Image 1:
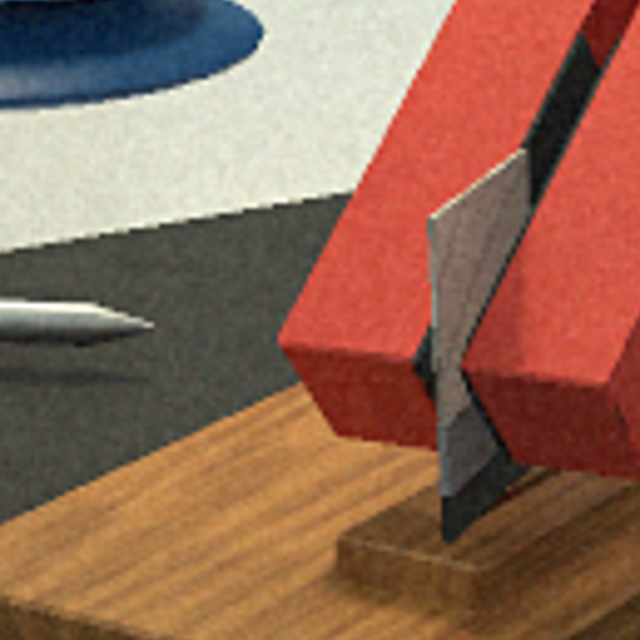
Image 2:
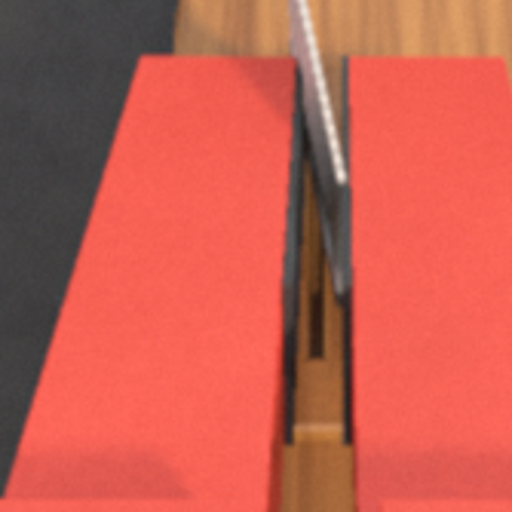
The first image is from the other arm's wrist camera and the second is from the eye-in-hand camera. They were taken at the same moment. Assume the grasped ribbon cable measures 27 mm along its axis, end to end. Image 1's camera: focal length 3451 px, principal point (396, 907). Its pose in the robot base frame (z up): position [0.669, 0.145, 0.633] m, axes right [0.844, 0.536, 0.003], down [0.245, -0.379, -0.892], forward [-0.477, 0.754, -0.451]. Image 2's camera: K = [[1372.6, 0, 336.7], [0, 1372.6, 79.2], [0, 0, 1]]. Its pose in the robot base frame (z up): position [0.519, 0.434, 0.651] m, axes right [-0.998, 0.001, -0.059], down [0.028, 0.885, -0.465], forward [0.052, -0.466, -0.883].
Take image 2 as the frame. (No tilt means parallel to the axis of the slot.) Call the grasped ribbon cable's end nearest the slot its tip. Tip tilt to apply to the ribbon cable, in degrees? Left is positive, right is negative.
-4°
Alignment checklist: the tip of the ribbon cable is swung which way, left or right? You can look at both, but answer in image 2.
left
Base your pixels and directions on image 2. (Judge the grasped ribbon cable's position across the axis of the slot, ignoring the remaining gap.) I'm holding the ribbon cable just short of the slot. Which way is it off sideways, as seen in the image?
Right.
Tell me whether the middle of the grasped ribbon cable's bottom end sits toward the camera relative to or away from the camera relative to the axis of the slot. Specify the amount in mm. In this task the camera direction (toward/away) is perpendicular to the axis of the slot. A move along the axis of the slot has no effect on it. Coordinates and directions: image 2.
Away, 4 mm
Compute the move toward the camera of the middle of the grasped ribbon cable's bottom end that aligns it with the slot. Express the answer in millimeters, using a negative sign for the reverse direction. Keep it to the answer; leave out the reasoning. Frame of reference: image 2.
4
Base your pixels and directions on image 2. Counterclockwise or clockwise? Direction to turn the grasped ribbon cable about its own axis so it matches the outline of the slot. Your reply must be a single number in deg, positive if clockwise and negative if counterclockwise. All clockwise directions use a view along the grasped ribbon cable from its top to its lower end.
11
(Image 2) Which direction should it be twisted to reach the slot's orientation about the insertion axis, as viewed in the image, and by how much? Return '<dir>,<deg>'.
clockwise,11
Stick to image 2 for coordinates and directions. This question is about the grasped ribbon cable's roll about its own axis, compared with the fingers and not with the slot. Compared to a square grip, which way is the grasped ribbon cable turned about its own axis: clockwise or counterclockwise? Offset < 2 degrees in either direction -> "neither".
Counterclockwise
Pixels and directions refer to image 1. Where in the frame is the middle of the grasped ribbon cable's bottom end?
(494, 497)
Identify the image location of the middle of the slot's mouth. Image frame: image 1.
(517, 488)
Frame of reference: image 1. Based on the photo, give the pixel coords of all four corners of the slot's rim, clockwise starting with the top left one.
(439, 526), (577, 448), (592, 451), (454, 529)
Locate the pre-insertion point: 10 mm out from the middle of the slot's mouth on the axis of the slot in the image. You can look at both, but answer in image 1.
(520, 376)
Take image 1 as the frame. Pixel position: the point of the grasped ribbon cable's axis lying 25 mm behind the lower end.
(479, 207)
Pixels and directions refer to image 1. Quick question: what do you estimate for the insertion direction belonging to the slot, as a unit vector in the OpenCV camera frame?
[0.00, 0.89, 0.45]
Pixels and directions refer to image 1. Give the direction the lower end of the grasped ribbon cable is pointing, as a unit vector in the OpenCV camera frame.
[0.06, 0.90, 0.44]
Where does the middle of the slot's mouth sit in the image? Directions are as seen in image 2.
(316, 235)
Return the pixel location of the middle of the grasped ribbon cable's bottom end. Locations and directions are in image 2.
(317, 195)
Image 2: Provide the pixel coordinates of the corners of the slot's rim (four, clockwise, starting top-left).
(310, 123), (325, 122), (324, 357), (307, 357)
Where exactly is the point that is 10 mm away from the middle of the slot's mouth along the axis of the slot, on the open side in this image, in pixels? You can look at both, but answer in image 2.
(308, 193)
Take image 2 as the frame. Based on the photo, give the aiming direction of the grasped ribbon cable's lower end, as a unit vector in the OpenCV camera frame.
[0.00, 0.48, 0.87]
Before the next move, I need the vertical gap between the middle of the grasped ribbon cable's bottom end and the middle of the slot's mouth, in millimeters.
0 mm
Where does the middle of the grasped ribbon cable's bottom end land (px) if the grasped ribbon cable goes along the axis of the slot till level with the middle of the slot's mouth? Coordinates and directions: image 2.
(317, 196)
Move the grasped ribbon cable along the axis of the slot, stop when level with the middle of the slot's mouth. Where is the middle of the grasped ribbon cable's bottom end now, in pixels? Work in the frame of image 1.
(493, 501)
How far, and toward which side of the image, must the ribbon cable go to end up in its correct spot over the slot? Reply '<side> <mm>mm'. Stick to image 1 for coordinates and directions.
right 2mm
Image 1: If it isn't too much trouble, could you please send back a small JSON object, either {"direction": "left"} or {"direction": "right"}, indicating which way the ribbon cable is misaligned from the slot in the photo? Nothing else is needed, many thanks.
{"direction": "left"}
